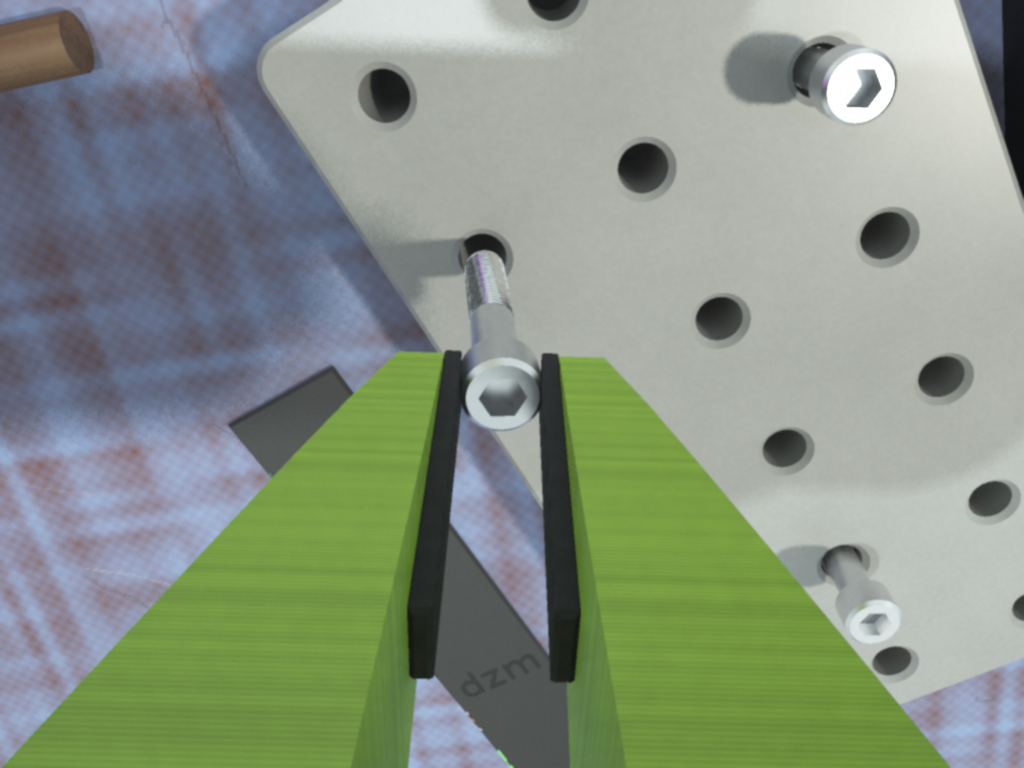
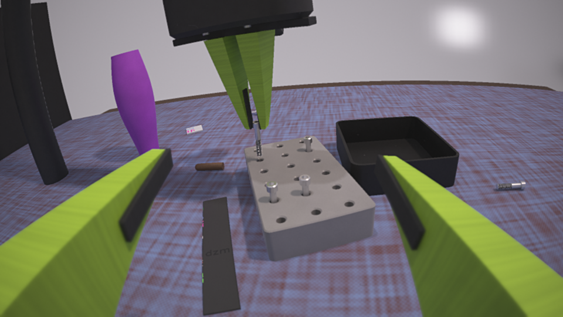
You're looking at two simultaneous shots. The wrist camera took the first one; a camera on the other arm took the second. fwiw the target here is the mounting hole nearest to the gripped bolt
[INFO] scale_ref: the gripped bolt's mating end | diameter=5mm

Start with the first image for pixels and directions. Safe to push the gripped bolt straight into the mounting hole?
No. Swing the gripped bolt's rear end 5.0° left and 2.0° closer to the camera, pivoting on its tip. Then slide it straight in.
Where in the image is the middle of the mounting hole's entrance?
x=482, y=259
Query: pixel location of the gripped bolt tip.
x=484, y=268
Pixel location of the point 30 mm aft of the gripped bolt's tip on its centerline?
x=501, y=387
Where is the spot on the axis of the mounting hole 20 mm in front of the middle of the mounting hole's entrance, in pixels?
x=476, y=318
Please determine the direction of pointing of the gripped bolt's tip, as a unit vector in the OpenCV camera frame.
[-0.08, -0.48, 0.87]
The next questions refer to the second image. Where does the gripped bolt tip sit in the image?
x=259, y=155
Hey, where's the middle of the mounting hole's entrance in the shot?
x=259, y=159
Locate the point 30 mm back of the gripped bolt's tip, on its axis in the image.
x=256, y=124
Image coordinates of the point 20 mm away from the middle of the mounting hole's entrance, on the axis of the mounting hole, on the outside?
x=256, y=139
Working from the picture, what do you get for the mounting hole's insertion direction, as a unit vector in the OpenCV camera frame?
[0.12, 0.89, 0.44]
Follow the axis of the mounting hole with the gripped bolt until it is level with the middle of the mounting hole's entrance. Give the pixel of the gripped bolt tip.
x=260, y=159
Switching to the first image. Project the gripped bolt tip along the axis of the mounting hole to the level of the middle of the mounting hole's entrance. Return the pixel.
x=485, y=257
